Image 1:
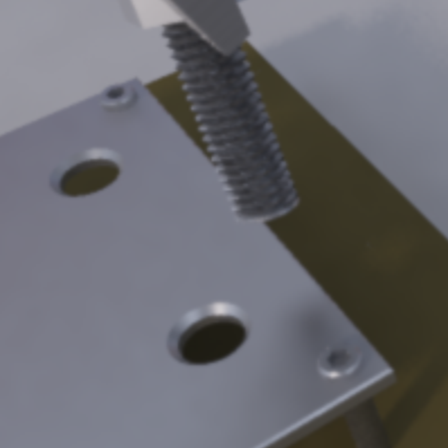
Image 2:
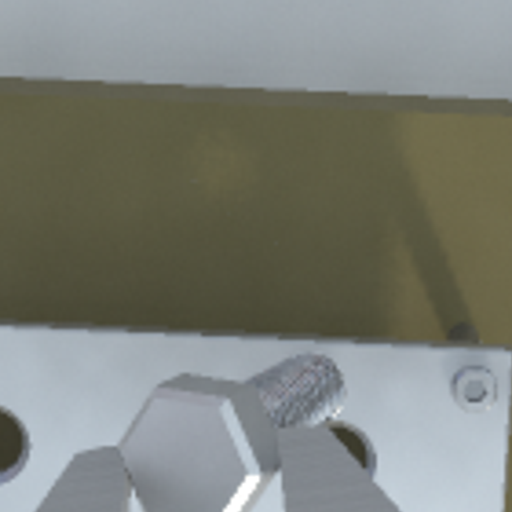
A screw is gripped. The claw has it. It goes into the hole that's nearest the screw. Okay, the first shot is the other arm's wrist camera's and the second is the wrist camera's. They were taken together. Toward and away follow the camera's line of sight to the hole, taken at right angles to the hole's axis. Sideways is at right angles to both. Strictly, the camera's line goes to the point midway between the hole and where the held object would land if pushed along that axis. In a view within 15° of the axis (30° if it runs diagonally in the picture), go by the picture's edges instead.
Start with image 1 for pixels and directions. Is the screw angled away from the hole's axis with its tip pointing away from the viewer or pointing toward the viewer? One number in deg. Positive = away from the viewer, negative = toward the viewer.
-21
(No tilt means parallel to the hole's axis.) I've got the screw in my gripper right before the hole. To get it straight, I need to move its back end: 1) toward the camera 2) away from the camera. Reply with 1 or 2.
1
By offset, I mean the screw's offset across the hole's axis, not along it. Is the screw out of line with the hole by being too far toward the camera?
No
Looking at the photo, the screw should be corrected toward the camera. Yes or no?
Yes
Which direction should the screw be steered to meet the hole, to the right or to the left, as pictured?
It should be steered to the left.
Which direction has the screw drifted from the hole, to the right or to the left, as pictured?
It has drifted to the right.
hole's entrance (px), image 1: [209, 333]
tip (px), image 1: [267, 209]
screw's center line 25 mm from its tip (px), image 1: [208, 53]
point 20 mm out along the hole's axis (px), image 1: [162, 243]
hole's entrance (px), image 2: [332, 462]
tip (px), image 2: [312, 387]
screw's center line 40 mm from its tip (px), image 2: [183, 463]
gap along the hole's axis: 14.0 mm
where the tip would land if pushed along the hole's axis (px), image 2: [314, 353]
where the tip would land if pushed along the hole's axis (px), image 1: [293, 272]
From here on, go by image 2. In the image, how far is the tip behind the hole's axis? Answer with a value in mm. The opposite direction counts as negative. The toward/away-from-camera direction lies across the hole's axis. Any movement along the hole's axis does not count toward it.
-16.1
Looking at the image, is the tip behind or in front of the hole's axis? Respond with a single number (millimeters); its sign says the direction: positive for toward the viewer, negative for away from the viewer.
16.1
